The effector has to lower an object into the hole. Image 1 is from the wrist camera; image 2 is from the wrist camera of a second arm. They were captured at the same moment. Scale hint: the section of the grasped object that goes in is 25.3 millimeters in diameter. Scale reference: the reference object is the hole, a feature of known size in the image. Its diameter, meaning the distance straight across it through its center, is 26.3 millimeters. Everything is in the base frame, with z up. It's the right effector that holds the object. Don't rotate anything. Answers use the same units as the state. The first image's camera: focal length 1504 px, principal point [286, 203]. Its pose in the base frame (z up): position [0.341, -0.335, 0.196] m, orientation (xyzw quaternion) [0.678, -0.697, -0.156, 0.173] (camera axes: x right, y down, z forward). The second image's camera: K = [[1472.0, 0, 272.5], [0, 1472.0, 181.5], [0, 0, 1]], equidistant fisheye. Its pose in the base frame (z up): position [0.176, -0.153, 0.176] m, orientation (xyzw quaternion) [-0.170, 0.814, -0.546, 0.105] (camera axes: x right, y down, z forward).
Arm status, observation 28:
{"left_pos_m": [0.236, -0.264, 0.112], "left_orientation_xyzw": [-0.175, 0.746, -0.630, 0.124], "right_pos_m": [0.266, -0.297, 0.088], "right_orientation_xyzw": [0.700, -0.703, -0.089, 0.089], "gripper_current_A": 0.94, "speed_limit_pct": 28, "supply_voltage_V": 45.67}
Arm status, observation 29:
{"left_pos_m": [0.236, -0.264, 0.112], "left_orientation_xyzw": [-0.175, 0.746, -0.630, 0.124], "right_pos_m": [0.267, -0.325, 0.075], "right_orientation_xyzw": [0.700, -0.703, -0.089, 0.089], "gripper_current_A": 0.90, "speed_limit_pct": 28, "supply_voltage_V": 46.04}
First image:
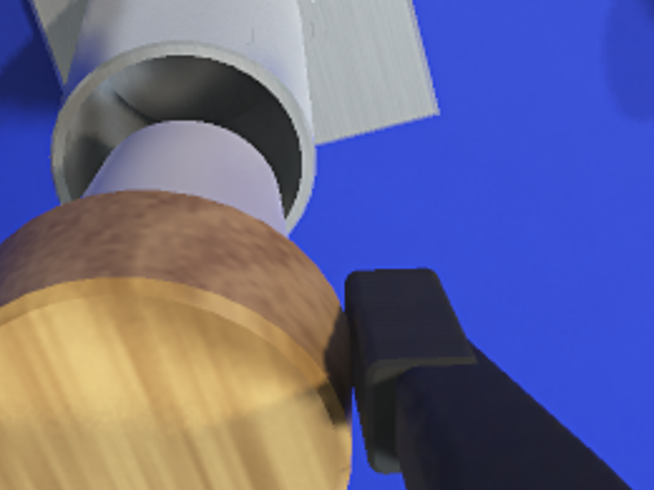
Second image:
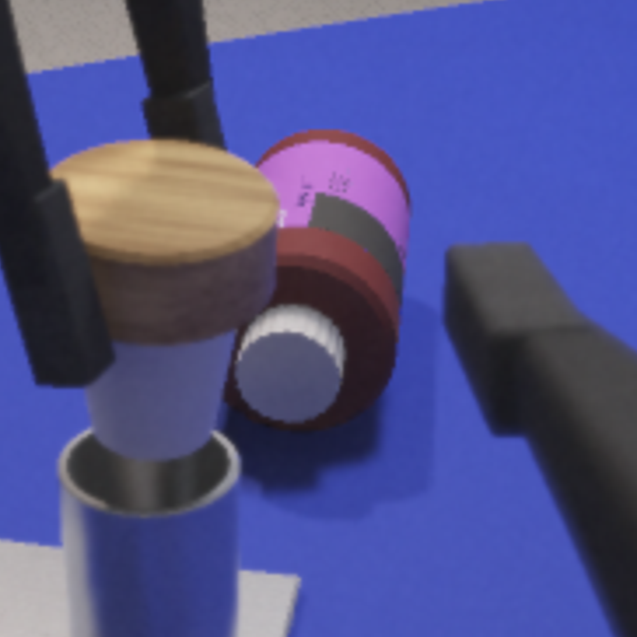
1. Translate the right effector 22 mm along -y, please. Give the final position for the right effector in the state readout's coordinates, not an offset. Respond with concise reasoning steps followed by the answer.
Now at [0.267, -0.325, 0.075]
Move by [0.000, -0.022, 0.000]
x: 0.267 + 0.000 = 0.267
y: -0.325 - 0.022 = -0.347
z: 0.075 + 0.000 = 0.075
Final answer: [0.267, -0.347, 0.075]
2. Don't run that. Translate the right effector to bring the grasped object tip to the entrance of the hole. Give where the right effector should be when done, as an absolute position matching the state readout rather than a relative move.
[0.268, -0.324, 0.068]
